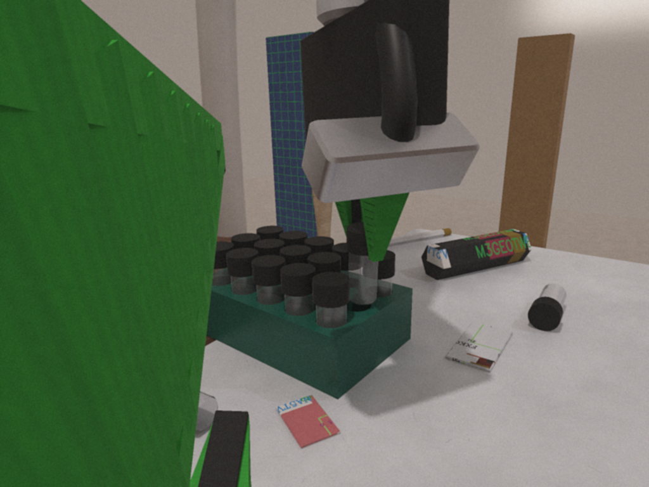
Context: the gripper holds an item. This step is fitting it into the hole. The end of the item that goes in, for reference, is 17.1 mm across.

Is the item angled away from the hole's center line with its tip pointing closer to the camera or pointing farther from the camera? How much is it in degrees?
farther, 3°
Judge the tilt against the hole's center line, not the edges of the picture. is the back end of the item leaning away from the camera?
no
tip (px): (362, 298)
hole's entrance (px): (356, 305)
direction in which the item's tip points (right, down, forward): [0.00, 0.93, 0.37]
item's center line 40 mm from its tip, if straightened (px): (362, 235)
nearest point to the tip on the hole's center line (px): (356, 299)
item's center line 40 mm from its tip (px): (364, 237)
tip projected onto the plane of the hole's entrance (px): (362, 304)
